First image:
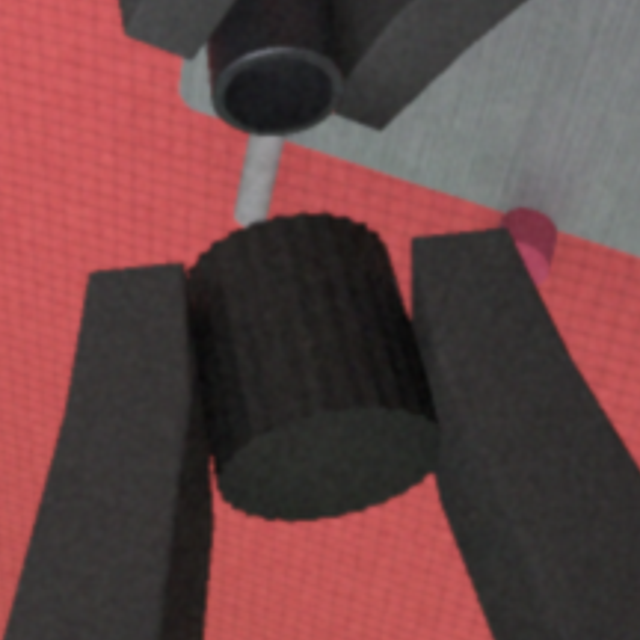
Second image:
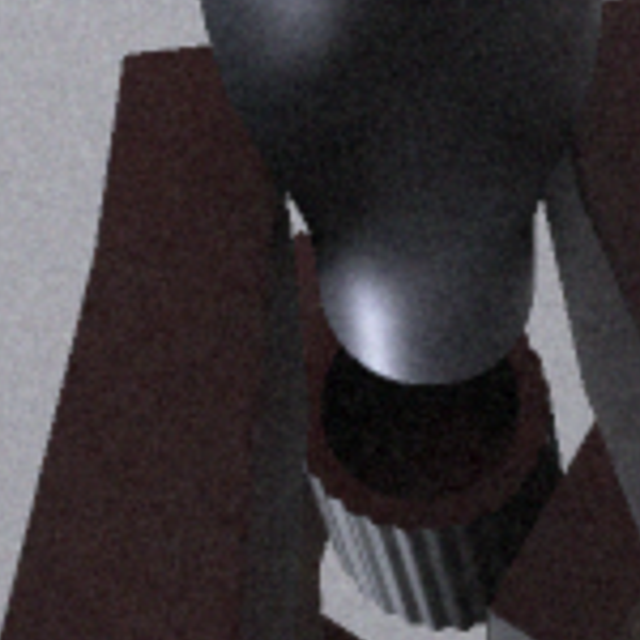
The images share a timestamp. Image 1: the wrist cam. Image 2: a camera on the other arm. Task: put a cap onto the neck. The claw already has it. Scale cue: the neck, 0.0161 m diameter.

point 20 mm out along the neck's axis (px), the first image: (298, 235)
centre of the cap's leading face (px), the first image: (286, 276)
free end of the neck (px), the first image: (278, 95)
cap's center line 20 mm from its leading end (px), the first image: (328, 451)
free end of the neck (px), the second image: (426, 282)
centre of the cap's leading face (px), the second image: (418, 401)
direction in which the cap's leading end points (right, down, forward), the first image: [-0.14, -0.70, 0.70]
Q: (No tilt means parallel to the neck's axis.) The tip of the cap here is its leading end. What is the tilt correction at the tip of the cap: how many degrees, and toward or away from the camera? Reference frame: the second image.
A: 3° toward the camera
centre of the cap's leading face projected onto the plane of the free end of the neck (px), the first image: (262, 97)
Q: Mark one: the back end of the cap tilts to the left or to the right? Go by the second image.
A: right
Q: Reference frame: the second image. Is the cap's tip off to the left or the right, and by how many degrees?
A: The left, 4°
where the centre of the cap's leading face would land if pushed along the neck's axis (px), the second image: (404, 270)
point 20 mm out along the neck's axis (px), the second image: (436, 390)
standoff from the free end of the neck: 25.0 mm
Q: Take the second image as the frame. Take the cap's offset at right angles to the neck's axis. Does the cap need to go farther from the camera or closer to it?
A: Closer to the camera, by 1.1 mm.
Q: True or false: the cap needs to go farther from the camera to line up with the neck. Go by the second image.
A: False
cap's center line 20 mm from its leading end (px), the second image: (444, 499)
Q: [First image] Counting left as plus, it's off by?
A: 1.9 mm
